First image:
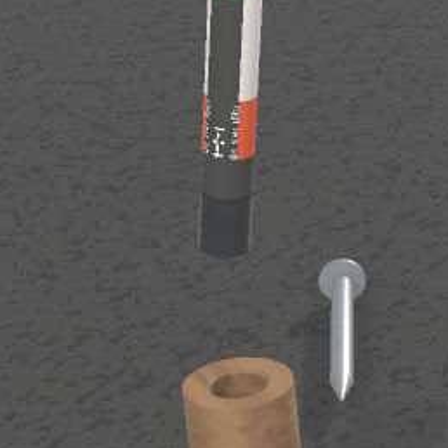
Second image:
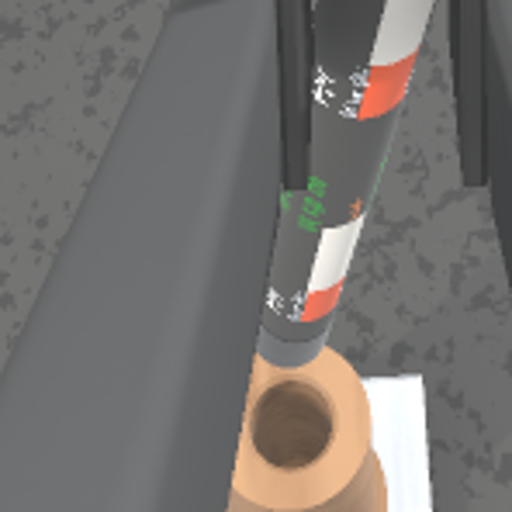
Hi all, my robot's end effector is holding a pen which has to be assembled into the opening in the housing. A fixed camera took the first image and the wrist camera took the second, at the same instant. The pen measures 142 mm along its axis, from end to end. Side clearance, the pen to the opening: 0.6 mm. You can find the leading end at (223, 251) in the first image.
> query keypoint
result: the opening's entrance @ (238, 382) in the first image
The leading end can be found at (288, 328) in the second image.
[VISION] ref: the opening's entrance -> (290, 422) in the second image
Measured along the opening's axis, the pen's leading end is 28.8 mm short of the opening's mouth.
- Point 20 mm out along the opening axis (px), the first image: (228, 296)
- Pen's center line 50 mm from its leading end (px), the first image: (234, 20)
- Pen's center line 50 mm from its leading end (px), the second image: (321, 202)
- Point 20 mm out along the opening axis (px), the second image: (283, 375)
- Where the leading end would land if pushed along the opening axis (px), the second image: (298, 399)
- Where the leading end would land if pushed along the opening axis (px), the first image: (237, 375)
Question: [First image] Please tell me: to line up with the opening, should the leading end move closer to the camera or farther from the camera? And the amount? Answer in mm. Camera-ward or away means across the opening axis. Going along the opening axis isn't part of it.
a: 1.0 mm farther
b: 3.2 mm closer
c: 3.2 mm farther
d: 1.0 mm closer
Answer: b
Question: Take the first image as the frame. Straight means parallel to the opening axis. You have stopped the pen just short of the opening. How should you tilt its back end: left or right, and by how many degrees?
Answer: Left, 8°
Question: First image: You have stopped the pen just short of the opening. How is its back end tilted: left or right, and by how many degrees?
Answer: Right, 8°
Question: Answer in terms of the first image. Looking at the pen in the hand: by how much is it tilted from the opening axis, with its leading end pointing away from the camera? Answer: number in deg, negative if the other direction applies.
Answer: 2
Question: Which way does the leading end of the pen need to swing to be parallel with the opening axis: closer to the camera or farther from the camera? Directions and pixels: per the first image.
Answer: Closer
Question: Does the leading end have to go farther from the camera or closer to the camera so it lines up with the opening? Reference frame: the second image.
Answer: Closer
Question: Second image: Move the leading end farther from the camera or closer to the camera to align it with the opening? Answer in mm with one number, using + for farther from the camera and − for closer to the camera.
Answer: -2.8
